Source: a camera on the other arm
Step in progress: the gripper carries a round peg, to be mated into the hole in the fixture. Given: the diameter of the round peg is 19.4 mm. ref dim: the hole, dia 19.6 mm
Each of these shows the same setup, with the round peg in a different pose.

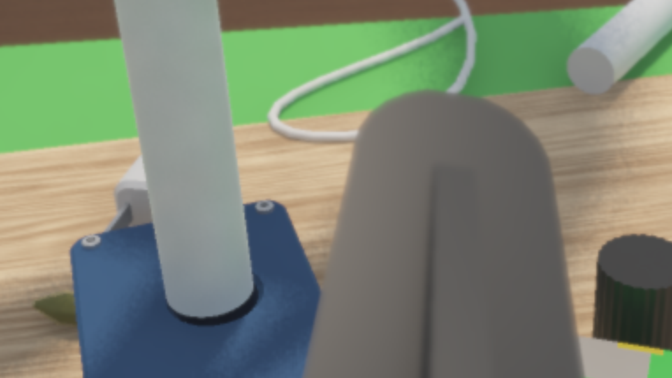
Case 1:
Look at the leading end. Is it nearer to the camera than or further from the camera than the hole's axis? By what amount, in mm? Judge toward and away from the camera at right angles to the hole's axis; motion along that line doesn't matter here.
Nearer, 1.9 mm
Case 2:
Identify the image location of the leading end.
x=209, y=289

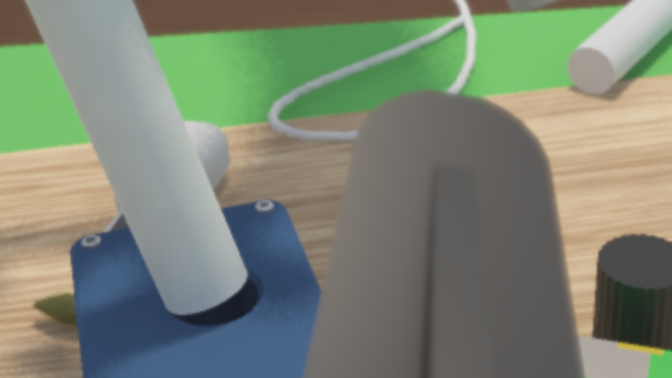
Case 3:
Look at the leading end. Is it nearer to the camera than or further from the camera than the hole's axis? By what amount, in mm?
Nearer, 1.5 mm
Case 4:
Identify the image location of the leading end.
x=206, y=288

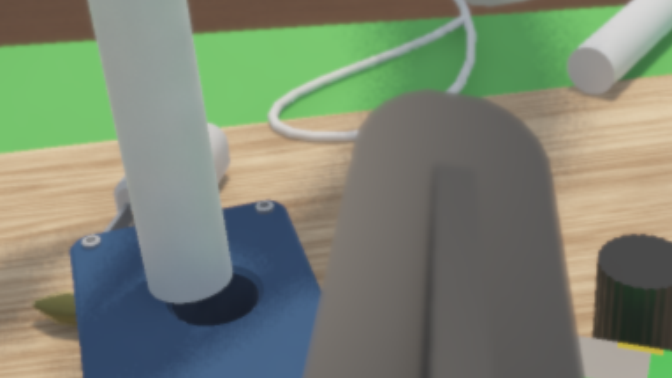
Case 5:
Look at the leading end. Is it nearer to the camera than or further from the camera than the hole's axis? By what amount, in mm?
Further, 6.5 mm
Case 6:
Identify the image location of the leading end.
x=190, y=278

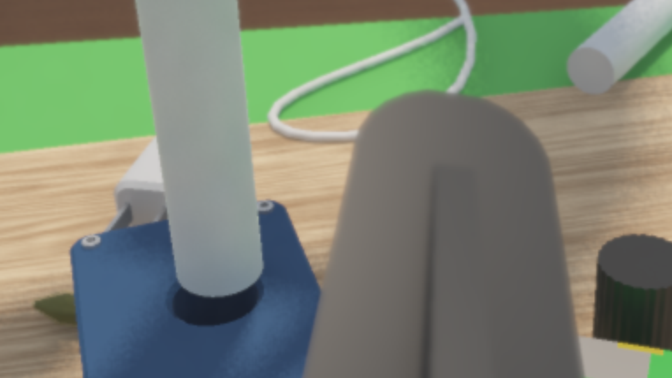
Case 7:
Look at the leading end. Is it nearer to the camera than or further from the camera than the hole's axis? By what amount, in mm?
Further, 2.0 mm
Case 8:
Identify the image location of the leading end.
x=219, y=268

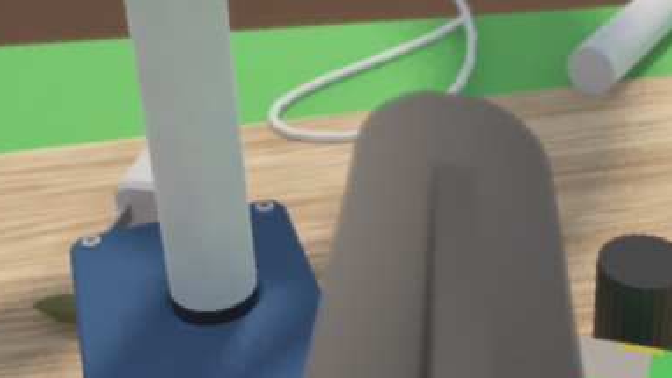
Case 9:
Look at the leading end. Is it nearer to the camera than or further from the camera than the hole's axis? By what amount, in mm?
0.0 mm
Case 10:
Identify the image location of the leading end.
x=213, y=283

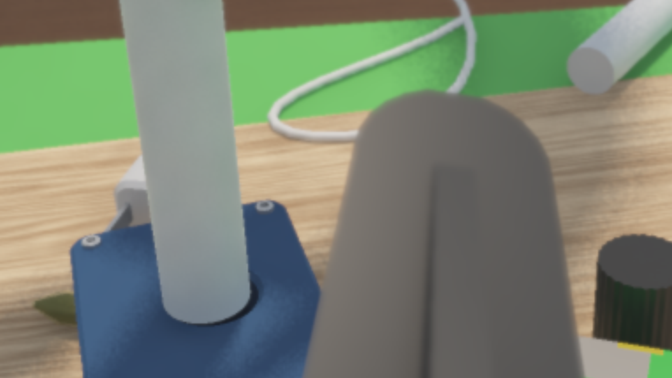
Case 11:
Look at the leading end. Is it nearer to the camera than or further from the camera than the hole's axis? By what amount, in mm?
Nearer, 2.4 mm
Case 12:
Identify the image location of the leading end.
x=206, y=295

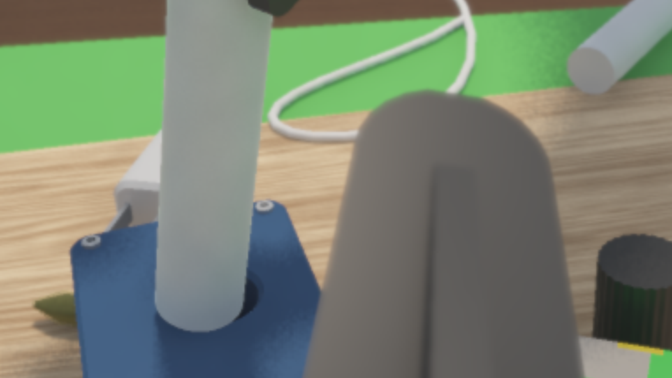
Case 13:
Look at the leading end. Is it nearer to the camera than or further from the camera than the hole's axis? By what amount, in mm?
Nearer, 3.8 mm
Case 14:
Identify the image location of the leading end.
x=199, y=299
